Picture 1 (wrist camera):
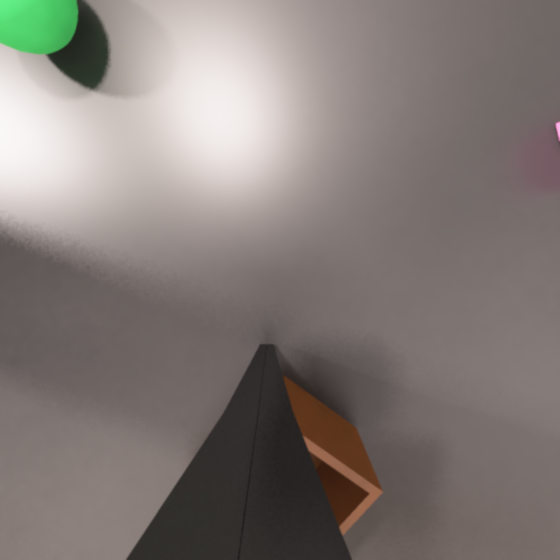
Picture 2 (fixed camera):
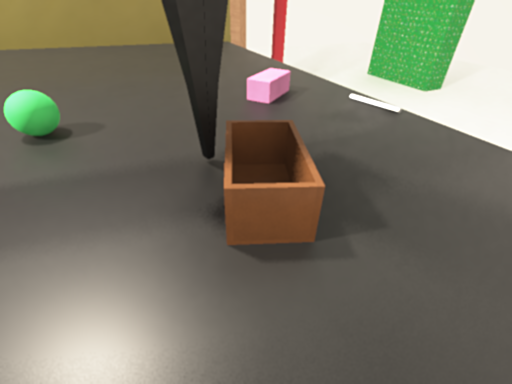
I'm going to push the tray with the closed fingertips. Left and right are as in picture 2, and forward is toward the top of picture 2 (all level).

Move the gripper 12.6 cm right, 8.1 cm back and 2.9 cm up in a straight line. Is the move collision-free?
No
